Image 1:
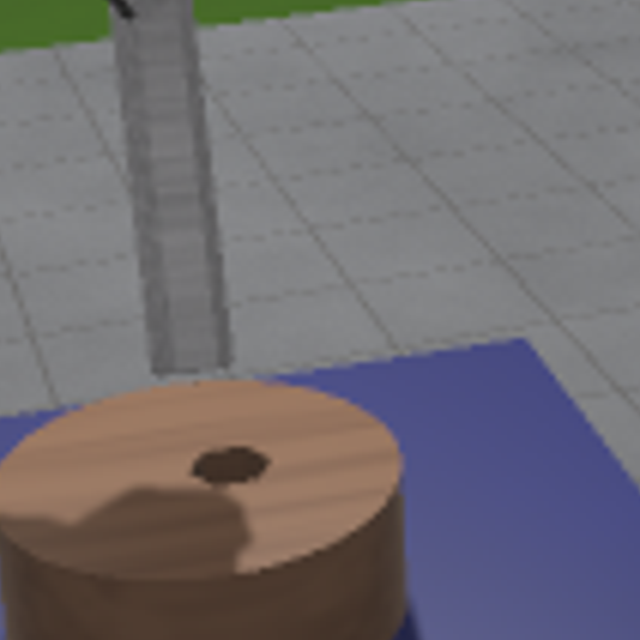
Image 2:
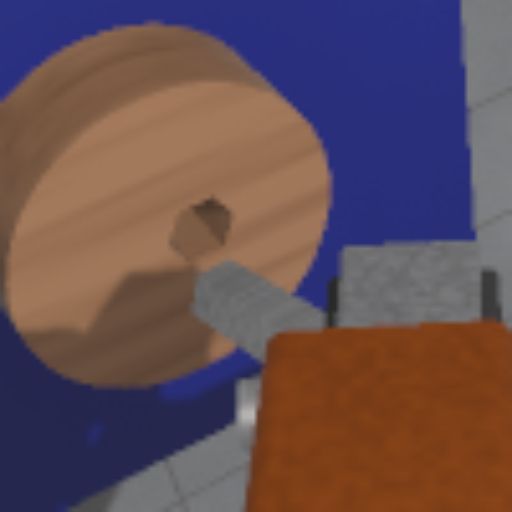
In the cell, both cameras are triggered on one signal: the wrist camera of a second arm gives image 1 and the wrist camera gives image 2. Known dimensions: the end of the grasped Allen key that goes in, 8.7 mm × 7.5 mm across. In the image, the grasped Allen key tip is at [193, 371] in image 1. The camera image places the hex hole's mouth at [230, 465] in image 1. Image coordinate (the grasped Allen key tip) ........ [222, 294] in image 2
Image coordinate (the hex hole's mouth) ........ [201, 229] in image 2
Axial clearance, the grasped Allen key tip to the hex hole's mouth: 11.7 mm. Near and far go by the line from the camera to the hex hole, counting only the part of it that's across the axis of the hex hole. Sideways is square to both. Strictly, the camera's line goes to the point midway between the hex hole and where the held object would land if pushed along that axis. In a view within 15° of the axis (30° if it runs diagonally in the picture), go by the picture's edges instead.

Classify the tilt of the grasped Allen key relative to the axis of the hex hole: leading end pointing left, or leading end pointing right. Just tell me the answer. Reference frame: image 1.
Right
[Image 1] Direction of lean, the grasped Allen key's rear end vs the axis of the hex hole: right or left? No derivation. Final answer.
Left
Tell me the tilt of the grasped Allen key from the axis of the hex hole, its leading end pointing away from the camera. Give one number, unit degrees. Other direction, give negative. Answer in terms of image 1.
-22
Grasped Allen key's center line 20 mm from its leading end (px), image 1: [171, 179]
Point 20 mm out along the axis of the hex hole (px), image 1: [216, 292]
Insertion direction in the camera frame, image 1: [0.04, 0.93, 0.35]
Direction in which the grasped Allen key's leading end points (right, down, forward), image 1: [0.12, 0.99, -0.01]
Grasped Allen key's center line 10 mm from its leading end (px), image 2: [257, 316]
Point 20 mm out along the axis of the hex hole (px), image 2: [280, 323]
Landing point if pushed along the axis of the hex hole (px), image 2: [179, 241]
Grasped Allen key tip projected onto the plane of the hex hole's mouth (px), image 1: [201, 471]
